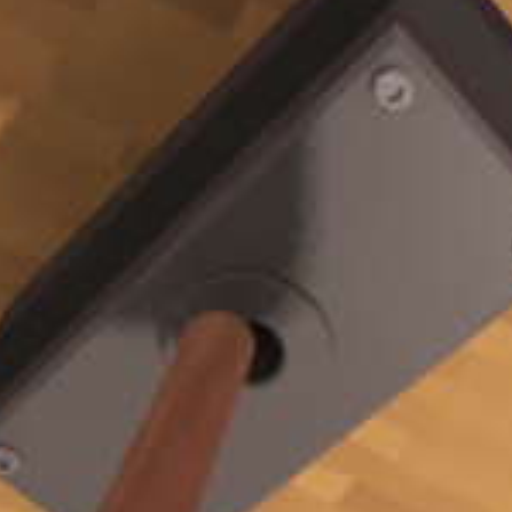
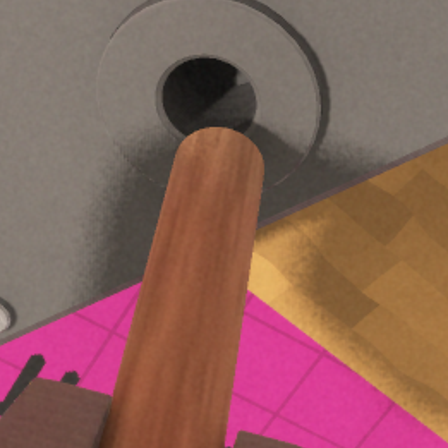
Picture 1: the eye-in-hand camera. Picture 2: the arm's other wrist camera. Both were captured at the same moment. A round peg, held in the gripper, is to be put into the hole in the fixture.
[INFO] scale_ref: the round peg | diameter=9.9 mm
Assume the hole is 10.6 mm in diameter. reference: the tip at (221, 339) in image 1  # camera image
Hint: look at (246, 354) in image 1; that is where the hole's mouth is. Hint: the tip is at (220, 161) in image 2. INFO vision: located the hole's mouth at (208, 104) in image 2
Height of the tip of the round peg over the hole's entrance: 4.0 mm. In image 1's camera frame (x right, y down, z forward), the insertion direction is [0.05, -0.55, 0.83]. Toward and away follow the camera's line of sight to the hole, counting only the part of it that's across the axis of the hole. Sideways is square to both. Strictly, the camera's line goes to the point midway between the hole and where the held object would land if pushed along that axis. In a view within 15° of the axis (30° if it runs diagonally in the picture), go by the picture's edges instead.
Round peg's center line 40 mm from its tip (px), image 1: (152, 501)
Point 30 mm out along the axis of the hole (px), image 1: (216, 467)
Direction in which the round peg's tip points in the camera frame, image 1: [0.09, -0.54, 0.83]
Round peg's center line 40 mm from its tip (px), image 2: (175, 382)
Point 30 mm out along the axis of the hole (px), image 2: (161, 242)
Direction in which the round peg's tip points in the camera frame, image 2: [-0.04, -0.57, 0.82]
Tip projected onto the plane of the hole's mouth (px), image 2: (225, 145)
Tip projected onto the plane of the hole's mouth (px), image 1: (225, 326)
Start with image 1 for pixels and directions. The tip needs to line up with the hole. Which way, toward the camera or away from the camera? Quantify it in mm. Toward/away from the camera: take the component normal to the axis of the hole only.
Away, 3.4 mm
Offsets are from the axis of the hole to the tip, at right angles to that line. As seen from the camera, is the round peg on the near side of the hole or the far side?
near
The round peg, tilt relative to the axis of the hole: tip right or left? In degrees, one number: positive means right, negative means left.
2.4
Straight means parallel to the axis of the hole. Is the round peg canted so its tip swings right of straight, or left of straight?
Right
